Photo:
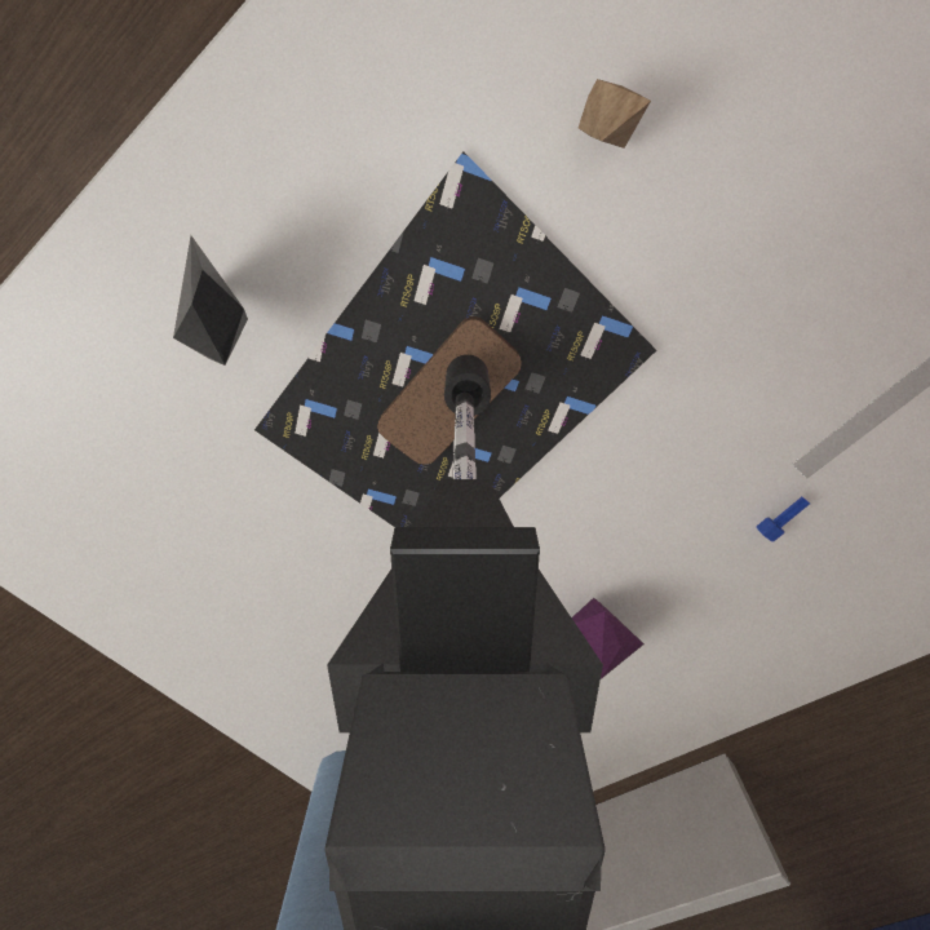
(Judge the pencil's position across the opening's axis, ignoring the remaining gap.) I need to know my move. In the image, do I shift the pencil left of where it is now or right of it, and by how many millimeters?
Right of it, 1.6 mm
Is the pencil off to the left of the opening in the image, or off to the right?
It's off to the left.
